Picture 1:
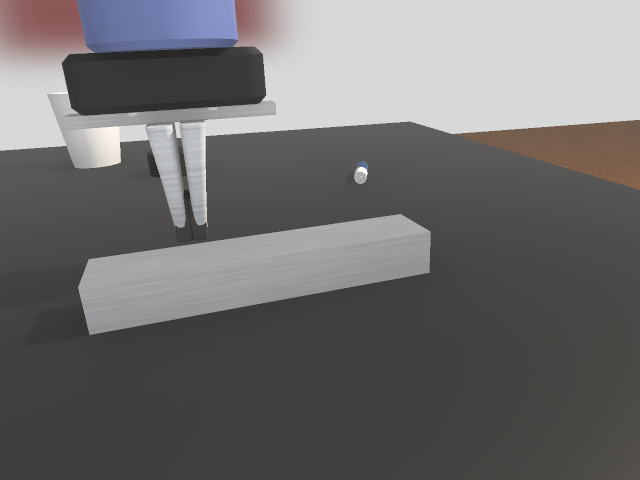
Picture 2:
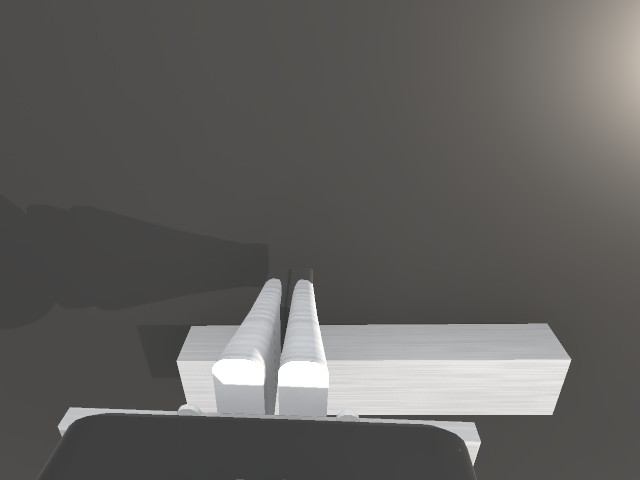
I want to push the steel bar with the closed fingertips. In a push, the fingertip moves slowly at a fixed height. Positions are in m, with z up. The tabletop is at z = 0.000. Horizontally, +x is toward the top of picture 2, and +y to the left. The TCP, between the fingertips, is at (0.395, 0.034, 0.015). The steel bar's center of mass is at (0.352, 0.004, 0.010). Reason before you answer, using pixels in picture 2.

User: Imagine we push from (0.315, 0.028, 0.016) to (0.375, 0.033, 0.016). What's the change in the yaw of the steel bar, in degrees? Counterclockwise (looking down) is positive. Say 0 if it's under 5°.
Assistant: Center of mass: (368, 369)
Path: (309, 439) to (294, 335)
Looking along the push, its line passes 0.027 m left of the center of mass.
Pushing on the left turns it clockwise.
Answer: -34
